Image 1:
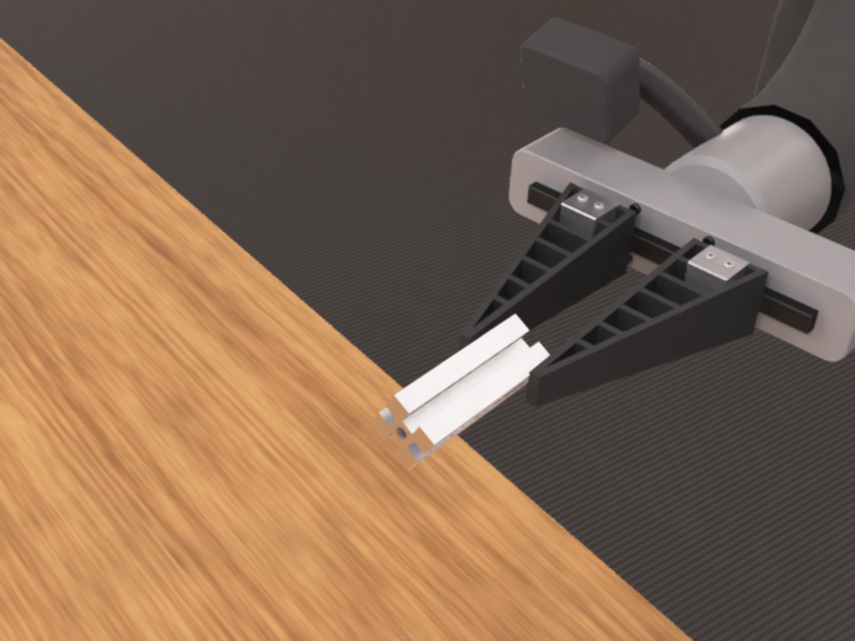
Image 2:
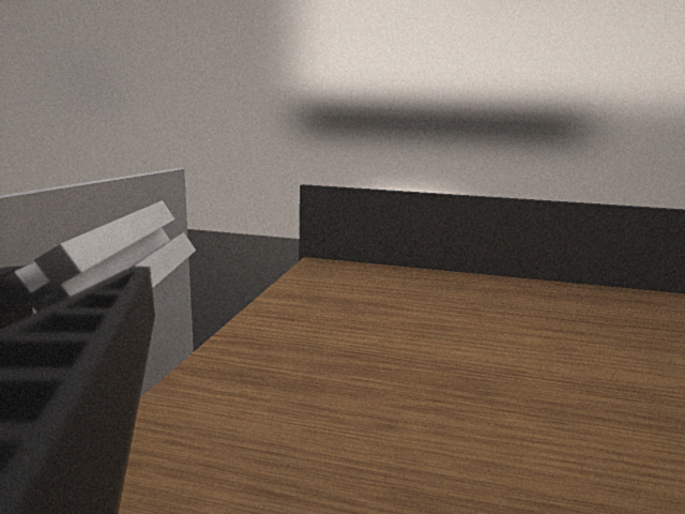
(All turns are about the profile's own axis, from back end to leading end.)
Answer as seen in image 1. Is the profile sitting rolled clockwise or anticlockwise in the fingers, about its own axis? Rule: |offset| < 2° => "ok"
clockwise
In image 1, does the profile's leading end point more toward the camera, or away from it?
toward
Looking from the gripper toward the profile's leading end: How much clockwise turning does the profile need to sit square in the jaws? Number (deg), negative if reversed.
30
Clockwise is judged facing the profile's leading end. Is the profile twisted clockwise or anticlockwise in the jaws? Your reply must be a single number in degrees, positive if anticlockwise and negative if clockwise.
-30
